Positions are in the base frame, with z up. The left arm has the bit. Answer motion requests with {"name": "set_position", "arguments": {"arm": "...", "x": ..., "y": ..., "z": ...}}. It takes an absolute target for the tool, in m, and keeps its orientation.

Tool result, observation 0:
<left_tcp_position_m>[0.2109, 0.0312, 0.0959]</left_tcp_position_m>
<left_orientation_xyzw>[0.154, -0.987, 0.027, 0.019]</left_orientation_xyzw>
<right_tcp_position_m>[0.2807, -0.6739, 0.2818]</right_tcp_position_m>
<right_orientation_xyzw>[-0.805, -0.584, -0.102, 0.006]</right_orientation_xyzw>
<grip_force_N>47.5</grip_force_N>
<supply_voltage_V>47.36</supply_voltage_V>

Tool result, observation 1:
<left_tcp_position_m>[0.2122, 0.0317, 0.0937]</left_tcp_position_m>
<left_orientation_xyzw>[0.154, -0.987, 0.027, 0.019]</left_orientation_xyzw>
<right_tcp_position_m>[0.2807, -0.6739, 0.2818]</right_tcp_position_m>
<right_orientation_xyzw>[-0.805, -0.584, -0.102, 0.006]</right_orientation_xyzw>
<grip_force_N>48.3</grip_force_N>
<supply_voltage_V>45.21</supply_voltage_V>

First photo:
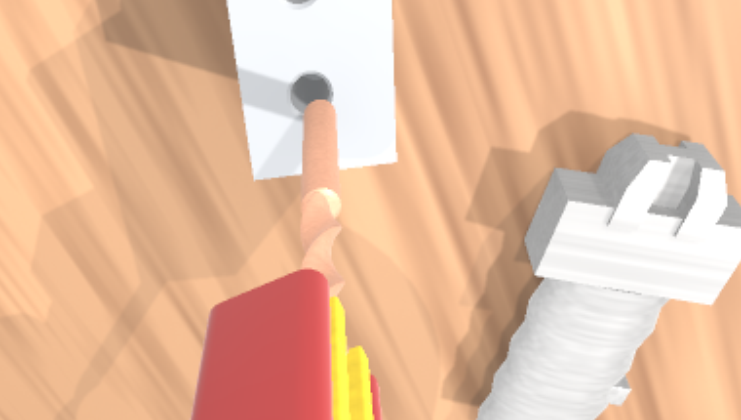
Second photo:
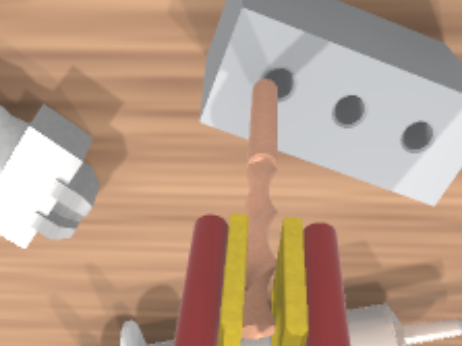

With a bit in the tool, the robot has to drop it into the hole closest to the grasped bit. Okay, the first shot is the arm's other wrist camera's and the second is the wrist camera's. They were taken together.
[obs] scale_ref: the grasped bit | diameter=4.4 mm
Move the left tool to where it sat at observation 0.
{"name": "set_position", "arguments": {"arm": "left", "x": 0.2109, "y": 0.0312, "z": 0.0959}}
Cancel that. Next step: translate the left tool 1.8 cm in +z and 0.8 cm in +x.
{"name": "set_position", "arguments": {"arm": "left", "x": 0.2202, "y": 0.0317, "z": 0.1117}}
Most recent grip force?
48.3 N
